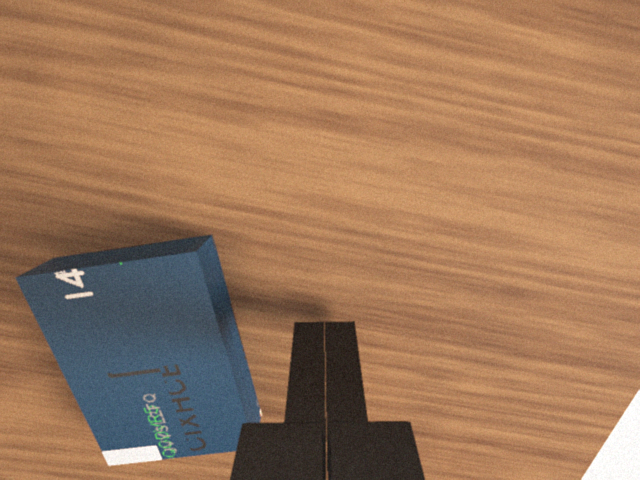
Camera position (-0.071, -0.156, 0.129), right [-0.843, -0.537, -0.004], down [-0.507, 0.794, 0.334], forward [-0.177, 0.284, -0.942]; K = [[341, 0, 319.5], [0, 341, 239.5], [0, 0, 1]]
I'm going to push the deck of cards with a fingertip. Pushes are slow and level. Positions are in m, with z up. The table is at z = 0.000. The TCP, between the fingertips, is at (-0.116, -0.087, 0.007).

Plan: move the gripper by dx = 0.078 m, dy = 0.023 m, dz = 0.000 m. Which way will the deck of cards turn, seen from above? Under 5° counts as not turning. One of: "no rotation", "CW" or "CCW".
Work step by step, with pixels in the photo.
The push goes from (324, 328) to (127, 278).
In the photo, it goes mostly left.
The center of mass is at (157, 356).
The push's line passes above the center of mass.
Pushing left, above the center of mass, turns it counterclockwise.
Answer: CCW

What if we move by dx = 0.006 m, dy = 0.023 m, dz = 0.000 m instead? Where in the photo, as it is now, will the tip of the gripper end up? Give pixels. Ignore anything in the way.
(283, 361)

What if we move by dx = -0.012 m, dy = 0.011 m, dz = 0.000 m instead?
(335, 359)

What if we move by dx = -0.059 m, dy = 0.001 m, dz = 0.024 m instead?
(453, 439)

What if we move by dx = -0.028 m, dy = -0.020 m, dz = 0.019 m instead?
(420, 353)
